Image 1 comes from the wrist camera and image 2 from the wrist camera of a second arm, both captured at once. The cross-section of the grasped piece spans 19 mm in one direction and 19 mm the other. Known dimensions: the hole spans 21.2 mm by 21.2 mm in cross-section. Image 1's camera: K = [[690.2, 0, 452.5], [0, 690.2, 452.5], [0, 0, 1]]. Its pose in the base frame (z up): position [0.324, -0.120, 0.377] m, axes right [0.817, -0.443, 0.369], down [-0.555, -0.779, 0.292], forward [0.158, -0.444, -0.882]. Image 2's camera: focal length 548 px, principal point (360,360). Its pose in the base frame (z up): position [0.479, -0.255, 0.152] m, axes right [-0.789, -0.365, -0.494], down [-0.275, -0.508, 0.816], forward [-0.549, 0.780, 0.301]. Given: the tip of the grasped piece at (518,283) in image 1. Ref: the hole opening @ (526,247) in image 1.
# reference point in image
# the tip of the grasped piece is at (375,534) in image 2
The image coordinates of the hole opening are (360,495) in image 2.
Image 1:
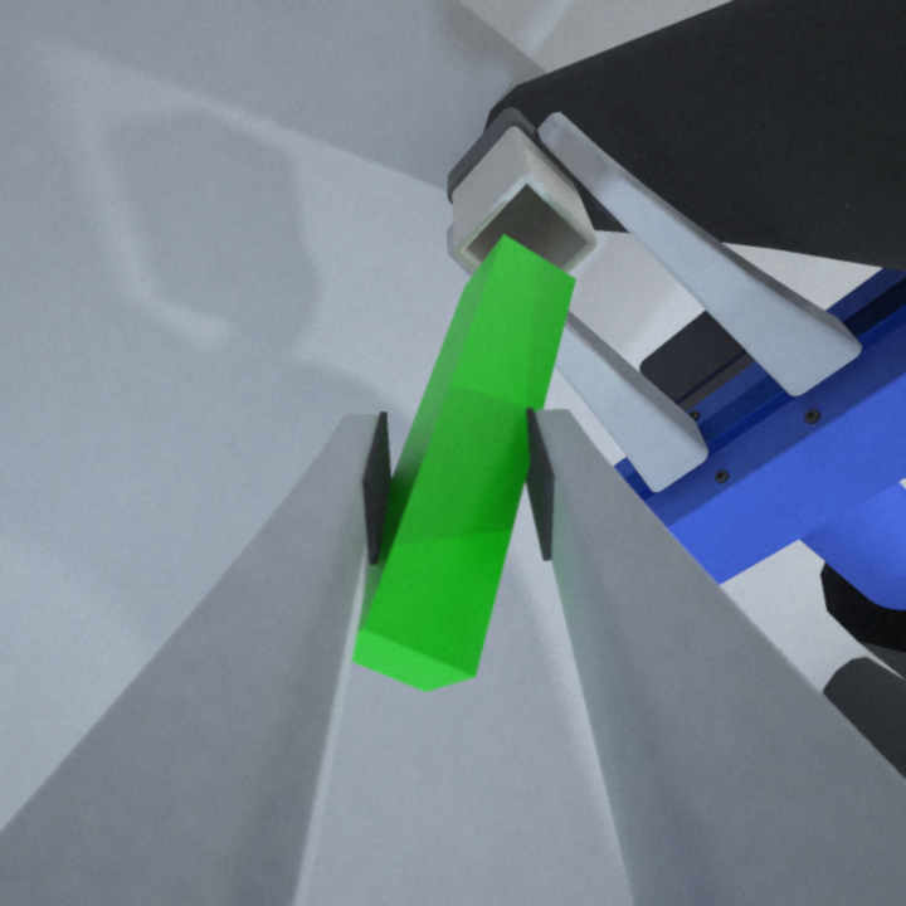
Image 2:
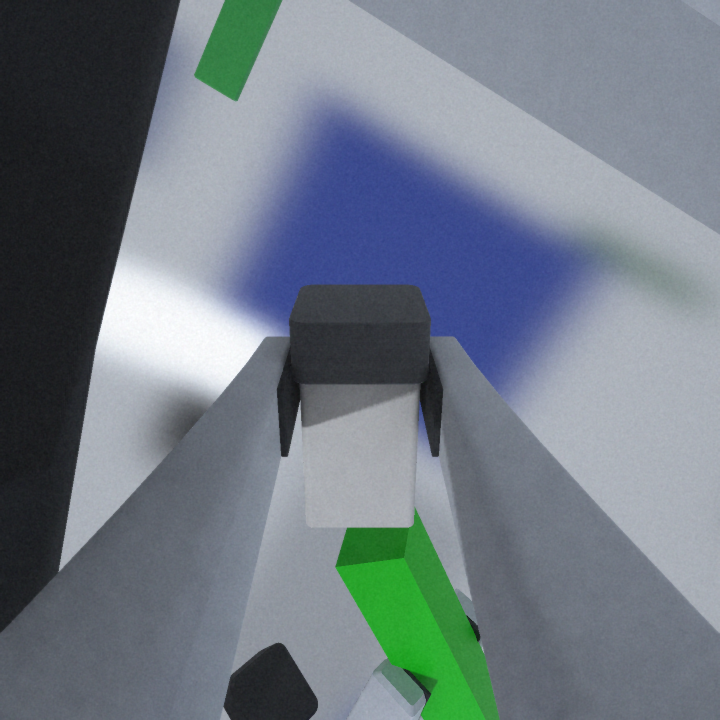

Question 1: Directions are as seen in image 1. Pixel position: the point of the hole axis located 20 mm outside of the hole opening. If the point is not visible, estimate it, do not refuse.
(534,285)
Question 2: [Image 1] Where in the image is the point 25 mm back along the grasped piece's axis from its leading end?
(492,362)
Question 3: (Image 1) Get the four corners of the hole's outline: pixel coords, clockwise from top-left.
(526,184), (588,243), (525,304), (463,251)
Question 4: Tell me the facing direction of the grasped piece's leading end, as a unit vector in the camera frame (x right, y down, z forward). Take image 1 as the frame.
[0.26, -0.80, 0.54]
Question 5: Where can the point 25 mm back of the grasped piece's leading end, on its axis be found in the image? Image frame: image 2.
(408,597)
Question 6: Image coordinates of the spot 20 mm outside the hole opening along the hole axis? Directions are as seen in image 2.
(360,555)
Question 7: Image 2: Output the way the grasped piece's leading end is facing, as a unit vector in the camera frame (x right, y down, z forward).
[-0.39, -0.84, -0.38]
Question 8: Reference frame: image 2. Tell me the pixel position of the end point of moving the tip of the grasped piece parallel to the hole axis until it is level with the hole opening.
(375,495)
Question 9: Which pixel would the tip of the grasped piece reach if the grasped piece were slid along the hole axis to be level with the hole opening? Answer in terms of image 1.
(514,259)
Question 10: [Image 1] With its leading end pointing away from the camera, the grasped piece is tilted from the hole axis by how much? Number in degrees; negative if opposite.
-12
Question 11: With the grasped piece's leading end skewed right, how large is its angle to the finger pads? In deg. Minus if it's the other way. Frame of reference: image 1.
16
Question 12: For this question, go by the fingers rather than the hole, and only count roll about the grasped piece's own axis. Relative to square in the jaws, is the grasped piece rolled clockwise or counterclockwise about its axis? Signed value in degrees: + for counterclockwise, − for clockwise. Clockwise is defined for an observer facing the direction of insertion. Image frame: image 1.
-28
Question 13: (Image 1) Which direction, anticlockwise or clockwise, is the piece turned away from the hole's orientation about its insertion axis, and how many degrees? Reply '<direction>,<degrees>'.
anticlockwise,13
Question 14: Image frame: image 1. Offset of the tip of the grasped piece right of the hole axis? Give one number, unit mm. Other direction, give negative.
-3
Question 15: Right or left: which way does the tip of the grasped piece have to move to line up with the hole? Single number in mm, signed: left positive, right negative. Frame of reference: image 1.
-3
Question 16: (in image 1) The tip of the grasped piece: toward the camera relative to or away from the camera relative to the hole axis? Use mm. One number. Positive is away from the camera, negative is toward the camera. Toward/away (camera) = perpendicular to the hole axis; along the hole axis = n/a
2
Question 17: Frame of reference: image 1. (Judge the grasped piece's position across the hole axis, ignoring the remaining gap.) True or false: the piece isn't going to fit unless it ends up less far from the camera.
True
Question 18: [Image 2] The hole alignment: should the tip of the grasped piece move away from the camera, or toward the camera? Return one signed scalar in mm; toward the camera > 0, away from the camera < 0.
0
